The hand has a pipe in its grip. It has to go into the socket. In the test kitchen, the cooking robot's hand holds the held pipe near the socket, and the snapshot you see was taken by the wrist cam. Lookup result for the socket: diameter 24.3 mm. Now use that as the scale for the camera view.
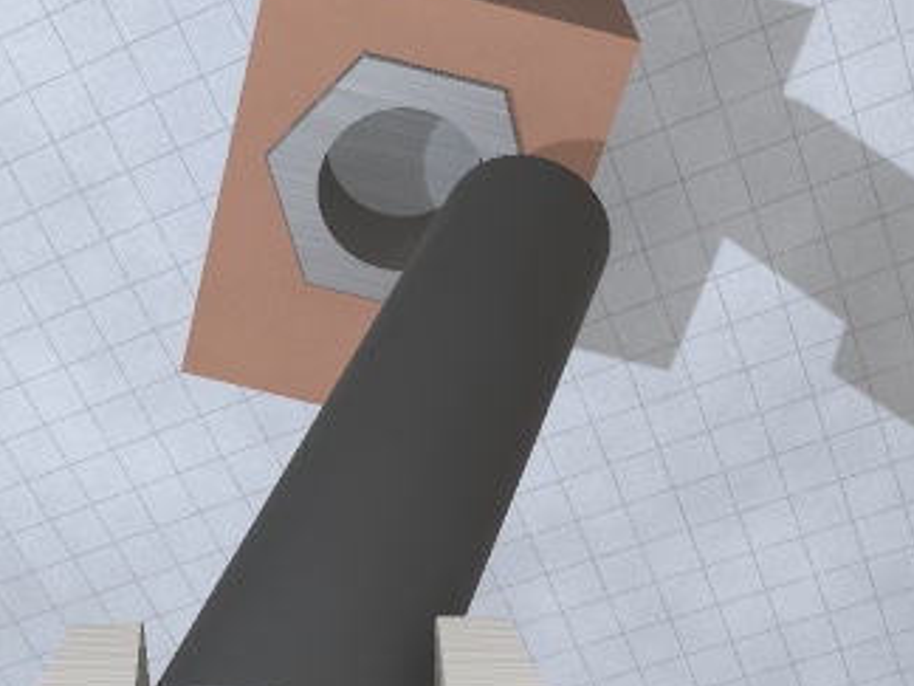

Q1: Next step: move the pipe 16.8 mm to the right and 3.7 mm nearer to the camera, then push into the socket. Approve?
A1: No. That move goes the wrong way. Tilt the pipe's back end 16.0° to the right and 5.4° nearer to the camera, pivoting on its tip. Move the pipe 16.8 mm to the left and 3.7 mm nearer to the camera. Then slide it straight in.

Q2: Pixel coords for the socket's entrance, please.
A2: (401,191)

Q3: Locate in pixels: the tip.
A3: (524,234)

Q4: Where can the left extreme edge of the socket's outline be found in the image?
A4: (317,197)

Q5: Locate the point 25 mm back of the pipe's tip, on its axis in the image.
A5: (479,326)

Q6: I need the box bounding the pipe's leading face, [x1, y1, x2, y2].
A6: [442, 154, 610, 309]

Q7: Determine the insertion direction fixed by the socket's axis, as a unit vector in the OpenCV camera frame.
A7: [0.08, -0.52, 0.85]

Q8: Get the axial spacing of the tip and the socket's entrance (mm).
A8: 10.5

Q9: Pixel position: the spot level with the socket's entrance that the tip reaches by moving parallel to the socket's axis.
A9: (521,207)
